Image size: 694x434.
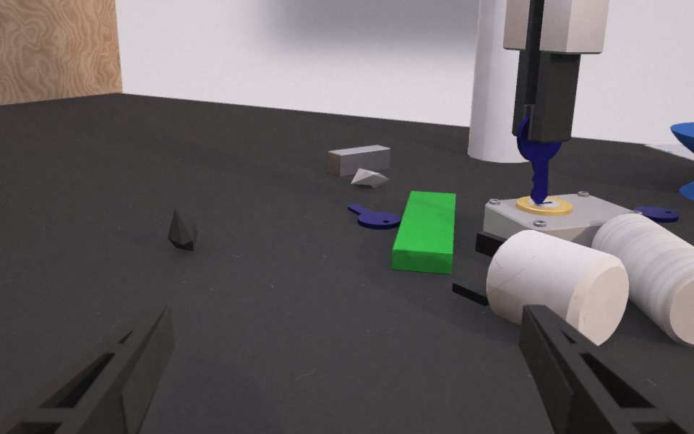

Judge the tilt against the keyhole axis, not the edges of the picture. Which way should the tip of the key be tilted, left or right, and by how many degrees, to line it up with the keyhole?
Left, 4 degrees
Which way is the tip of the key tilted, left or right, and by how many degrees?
Right, 4 degrees
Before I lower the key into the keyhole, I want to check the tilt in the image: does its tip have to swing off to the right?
No
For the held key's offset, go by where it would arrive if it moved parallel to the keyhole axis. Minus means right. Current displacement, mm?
2.6 mm
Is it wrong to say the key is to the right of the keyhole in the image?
Yes
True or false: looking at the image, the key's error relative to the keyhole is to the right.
False
